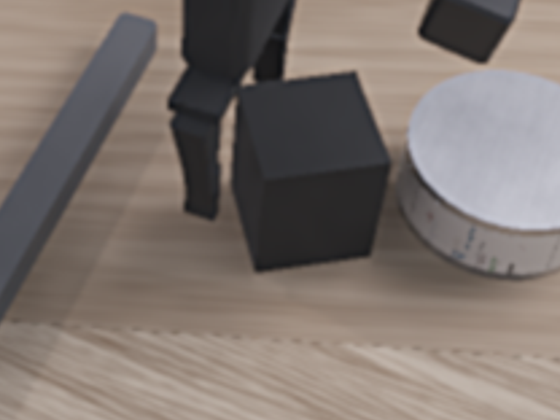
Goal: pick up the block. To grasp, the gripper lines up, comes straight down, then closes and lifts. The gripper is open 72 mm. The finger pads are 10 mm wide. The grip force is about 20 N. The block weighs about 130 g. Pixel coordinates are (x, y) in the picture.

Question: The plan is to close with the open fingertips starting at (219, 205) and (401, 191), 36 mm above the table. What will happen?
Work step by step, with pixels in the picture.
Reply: Way in: clear.
The fingers overlap it by 25 mm from their tips.
Width at the pads: 48 mm
Once gripped, the pads press on it head-on.
Weight: about 130 g
Center of mass: (304, 172), 17 mm horizontally from the middle of where it's gripped
The pads can hold that.
Answer: It's held firmly, and lifts cleanly.
